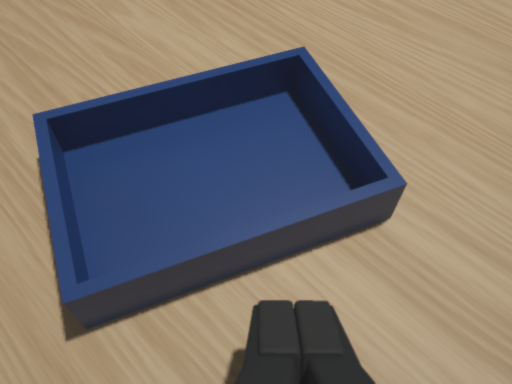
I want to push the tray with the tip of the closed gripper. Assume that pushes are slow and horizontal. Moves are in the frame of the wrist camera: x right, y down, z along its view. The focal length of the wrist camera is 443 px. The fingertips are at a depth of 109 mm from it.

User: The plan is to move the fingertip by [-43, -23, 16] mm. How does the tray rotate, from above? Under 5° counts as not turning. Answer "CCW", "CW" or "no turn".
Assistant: CW

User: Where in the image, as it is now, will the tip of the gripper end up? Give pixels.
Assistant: [132, 243]

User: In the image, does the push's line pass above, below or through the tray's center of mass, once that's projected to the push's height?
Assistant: Below it

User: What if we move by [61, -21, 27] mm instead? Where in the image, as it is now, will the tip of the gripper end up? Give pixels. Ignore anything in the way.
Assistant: [481, 244]

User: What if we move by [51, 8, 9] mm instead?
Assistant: [480, 361]

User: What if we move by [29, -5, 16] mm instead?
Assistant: [390, 307]
